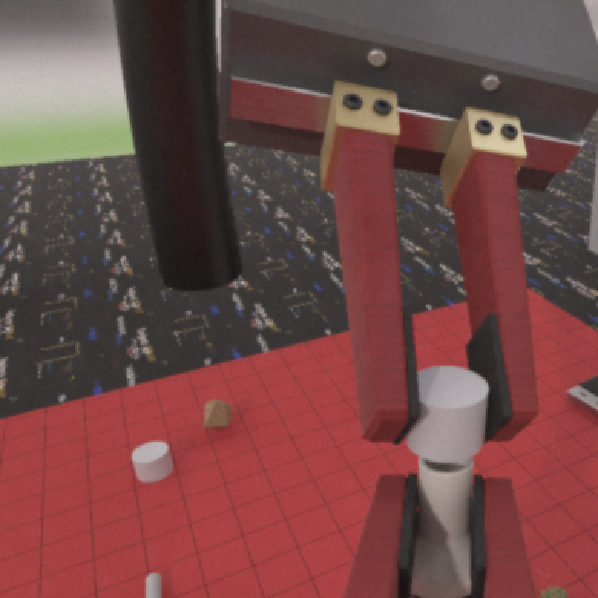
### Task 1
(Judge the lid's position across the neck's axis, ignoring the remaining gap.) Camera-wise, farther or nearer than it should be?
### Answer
Farther

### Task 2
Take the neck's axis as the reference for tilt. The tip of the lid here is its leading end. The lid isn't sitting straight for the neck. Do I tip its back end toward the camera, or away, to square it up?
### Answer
Away

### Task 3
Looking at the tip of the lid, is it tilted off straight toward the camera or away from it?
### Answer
Away
